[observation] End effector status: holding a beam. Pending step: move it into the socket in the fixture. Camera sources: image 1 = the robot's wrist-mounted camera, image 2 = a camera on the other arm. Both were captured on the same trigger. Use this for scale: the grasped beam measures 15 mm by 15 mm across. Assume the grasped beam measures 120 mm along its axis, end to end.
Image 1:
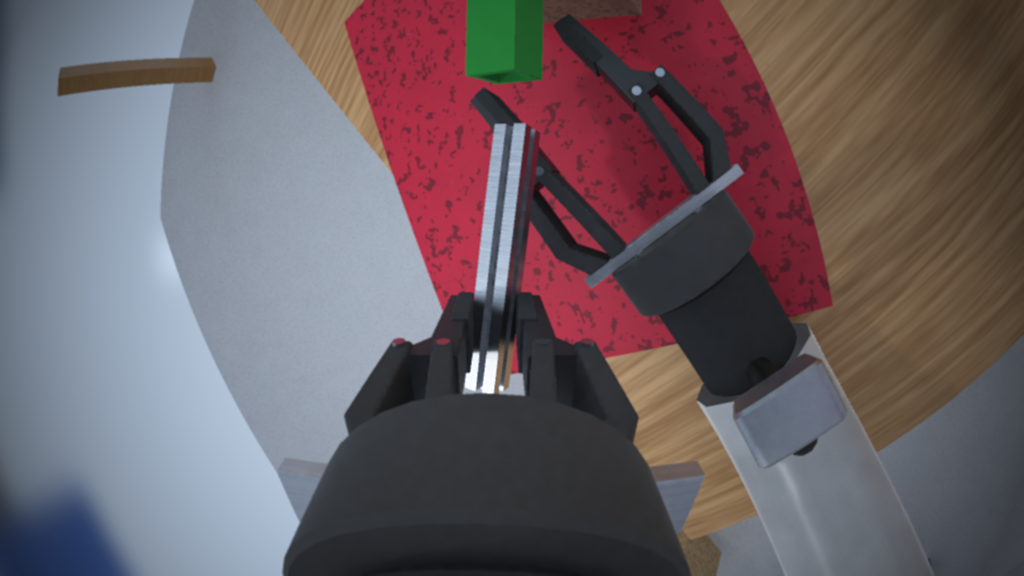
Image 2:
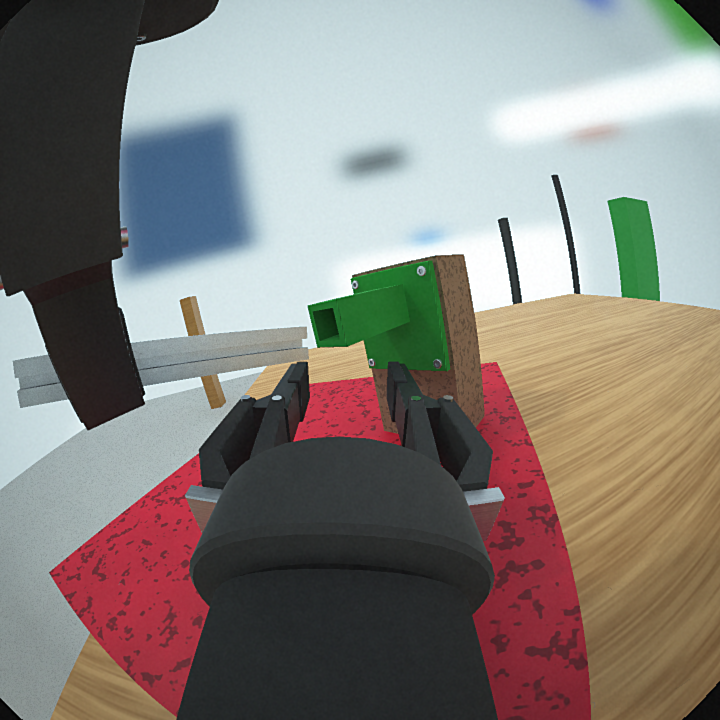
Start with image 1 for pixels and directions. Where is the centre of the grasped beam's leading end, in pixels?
(518, 128)
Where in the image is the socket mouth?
(504, 77)
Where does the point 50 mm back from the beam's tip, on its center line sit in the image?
(504, 239)
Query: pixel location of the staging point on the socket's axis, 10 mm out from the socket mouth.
(504, 99)
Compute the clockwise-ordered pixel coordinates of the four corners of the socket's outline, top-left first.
(477, 76), (511, 72), (530, 79), (499, 82)
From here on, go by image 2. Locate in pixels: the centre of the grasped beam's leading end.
(298, 342)
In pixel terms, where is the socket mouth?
(325, 325)
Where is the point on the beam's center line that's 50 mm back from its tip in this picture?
(194, 355)
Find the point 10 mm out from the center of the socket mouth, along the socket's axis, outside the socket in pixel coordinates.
(311, 329)
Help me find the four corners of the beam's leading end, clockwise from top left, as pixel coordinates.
(288, 327), (306, 326), (308, 359), (290, 357)
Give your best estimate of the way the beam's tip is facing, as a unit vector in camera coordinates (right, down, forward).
[0.70, -0.13, 0.70]
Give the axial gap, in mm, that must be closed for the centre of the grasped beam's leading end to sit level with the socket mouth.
23.4 mm
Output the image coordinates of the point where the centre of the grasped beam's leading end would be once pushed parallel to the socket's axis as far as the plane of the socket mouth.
(333, 330)
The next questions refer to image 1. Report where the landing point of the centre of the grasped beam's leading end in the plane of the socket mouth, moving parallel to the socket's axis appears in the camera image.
(518, 77)
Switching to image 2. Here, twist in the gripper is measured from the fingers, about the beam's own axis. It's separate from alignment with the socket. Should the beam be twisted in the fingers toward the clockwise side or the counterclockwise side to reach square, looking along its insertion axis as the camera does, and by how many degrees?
the clockwise side, 29.6 degrees
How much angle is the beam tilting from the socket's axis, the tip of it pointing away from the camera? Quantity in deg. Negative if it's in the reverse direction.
1.4
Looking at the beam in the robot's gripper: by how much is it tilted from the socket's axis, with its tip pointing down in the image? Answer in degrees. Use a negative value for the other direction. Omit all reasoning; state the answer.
10.8
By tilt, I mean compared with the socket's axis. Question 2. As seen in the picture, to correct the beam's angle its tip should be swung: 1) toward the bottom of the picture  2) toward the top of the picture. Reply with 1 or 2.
2
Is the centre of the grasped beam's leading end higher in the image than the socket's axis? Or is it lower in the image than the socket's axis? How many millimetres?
lower, 3.9 mm
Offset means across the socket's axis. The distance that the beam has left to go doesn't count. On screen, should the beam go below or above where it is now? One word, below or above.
above
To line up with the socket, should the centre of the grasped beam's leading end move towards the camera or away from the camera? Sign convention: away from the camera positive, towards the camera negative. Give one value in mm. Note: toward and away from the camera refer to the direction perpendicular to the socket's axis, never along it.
4.8
